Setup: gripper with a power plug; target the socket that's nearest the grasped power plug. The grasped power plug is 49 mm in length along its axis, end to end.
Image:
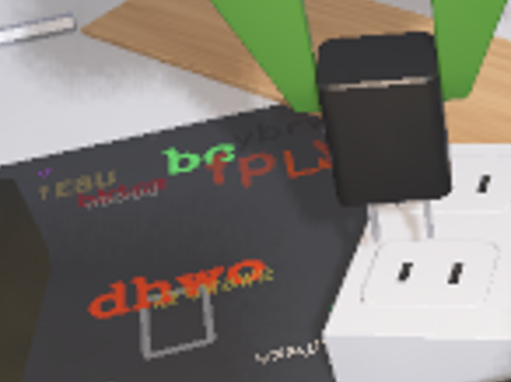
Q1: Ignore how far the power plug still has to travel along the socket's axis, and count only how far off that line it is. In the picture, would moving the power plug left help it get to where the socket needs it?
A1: No

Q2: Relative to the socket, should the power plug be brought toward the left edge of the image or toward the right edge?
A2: It should be brought toward the right edge.

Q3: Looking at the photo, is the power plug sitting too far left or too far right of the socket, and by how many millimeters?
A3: Too far left, 4.3 mm

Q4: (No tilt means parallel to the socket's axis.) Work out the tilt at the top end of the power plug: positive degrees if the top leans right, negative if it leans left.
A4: +3°

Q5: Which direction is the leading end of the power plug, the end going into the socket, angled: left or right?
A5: left

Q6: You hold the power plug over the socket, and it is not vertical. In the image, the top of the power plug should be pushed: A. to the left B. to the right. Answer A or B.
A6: A

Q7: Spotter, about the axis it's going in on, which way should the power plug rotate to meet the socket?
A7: Clockwise

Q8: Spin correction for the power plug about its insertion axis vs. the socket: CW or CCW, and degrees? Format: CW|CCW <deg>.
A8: CW 14

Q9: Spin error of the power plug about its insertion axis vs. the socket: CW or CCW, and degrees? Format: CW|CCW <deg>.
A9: CCW 14
